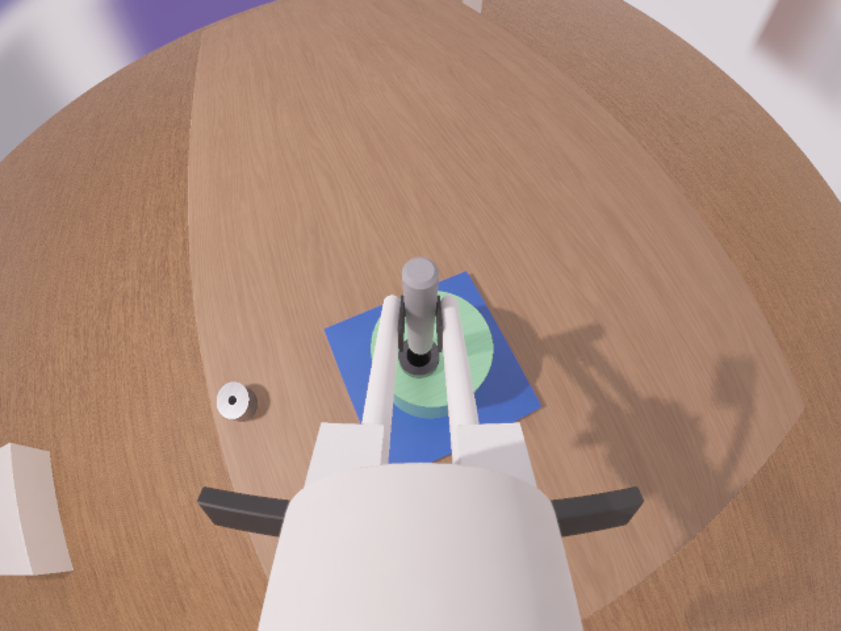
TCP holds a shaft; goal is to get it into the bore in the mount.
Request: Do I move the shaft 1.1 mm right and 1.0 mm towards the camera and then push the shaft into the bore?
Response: No. That move goes the wrong way. Shift the shaft 1.1 mm left and 1.0 mm towards the camera. Then guide it straight in.
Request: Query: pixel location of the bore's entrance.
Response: (418, 355)
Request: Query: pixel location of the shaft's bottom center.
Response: (420, 343)
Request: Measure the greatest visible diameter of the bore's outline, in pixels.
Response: 25
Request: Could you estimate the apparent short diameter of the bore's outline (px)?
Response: 24
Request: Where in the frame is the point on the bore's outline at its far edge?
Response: (418, 343)
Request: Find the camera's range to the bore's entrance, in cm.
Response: 24.8 cm
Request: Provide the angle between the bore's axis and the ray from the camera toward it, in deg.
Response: 17
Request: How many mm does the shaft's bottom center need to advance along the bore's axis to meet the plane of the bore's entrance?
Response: Can't tell exactly from this far: probably 0 to 25 mm. A closer look would help.
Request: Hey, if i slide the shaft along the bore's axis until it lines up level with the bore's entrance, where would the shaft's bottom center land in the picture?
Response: (420, 353)
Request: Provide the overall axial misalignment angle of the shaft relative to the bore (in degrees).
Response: 0
